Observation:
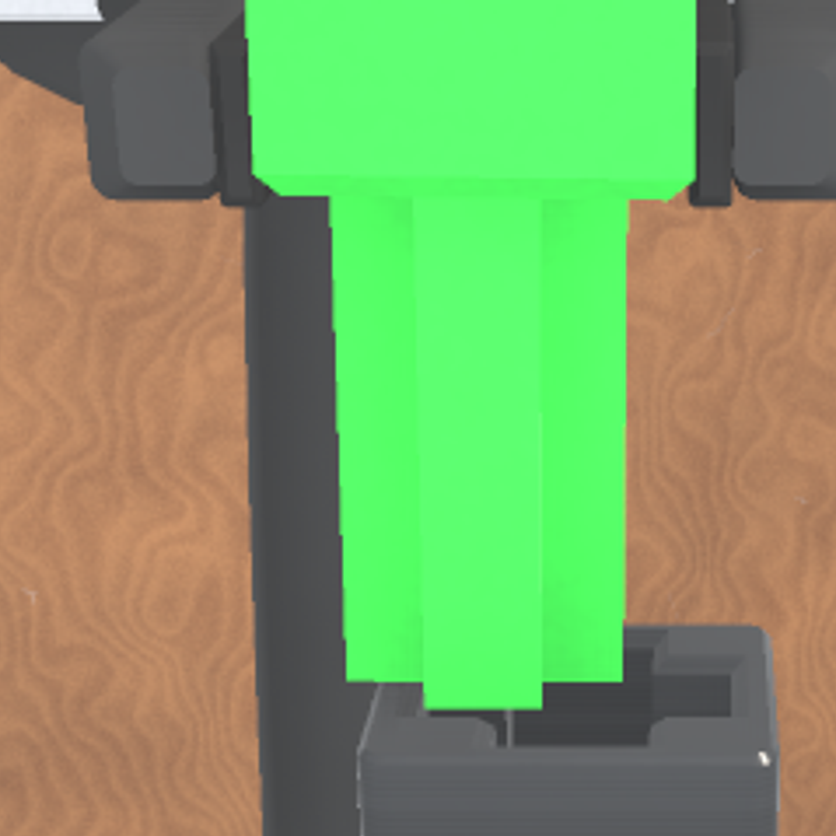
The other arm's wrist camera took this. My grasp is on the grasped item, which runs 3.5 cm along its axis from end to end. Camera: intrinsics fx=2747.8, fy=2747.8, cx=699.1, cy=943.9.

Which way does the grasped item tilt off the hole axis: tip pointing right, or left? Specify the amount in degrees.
1° left

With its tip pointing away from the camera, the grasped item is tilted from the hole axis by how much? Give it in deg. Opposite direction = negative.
-1

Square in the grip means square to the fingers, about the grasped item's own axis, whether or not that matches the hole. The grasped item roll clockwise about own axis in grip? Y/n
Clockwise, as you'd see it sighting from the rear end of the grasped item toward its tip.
no

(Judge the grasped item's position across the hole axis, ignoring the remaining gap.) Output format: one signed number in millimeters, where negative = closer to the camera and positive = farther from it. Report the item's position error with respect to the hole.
2.5
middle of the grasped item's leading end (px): (486, 663)
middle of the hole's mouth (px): (575, 685)
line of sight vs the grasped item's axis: 72°
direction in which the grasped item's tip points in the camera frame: [-0.02, 0.91, 0.41]
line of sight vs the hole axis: 70°
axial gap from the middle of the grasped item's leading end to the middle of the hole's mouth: 0.0003 m
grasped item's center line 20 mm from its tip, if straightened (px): (472, 250)
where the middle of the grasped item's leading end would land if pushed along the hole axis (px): (486, 669)
